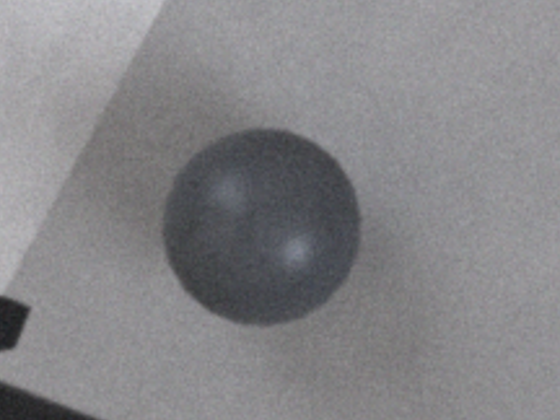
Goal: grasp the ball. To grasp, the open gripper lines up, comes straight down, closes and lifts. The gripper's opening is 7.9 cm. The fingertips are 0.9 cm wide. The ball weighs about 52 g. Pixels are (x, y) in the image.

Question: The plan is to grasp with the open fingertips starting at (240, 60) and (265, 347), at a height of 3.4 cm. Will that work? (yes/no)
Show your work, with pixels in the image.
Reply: Way in: clear.
The fingers overlap it by 2.1 cm from their tips.
Width at the pads: 5.3 cm
Once gripped, the pads press on it about 10° from head-on.
Weight: about 52 g
Center of mass: (263, 226), 0.2 cm horizontally from the middle of where it's gripped
The pads can hold that.
Answer: yes
